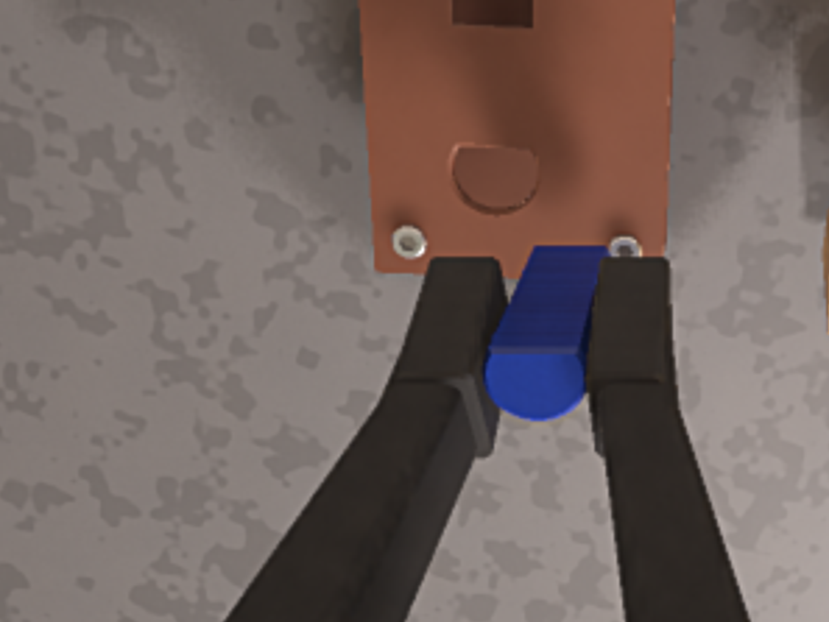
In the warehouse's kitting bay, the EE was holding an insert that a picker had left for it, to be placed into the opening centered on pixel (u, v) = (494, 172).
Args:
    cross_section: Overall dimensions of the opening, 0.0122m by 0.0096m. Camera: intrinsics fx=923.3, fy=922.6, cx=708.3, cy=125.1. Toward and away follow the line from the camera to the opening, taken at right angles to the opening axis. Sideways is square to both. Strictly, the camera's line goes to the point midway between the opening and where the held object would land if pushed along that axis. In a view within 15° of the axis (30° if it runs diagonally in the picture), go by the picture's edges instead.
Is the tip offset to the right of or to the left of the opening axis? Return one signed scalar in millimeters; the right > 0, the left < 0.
+15.5

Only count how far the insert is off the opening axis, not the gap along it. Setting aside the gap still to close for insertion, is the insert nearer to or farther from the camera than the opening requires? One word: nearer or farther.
farther

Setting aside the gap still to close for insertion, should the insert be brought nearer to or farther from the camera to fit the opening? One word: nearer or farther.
nearer
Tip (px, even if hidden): (571, 266)
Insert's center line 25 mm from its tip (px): (540, 361)
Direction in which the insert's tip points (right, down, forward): [0.00, -0.28, 0.96]
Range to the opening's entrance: 13.5 cm
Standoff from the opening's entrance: 6.2 mm
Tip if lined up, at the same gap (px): (483, 187)
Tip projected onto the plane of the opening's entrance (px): (577, 248)
